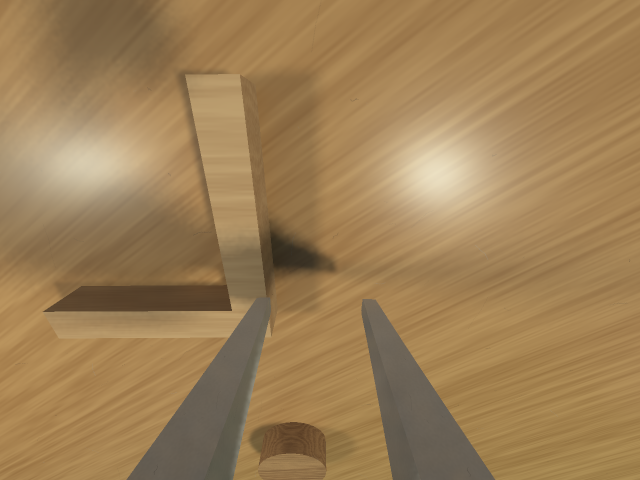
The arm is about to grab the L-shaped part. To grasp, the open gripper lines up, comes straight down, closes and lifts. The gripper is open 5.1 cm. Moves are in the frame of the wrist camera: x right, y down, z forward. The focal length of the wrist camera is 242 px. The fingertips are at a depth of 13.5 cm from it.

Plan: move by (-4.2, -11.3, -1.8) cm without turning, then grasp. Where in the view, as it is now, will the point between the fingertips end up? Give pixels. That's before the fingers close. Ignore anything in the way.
(228, 81)

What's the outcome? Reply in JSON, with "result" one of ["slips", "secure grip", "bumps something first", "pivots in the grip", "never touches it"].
{"result": "secure grip"}

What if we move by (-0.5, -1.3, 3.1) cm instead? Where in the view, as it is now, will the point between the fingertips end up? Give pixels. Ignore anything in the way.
(309, 272)

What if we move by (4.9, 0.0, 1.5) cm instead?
(395, 297)

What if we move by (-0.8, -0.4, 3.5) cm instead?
(306, 285)

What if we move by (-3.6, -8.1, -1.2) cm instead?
(245, 151)

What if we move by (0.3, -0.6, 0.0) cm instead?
(321, 293)
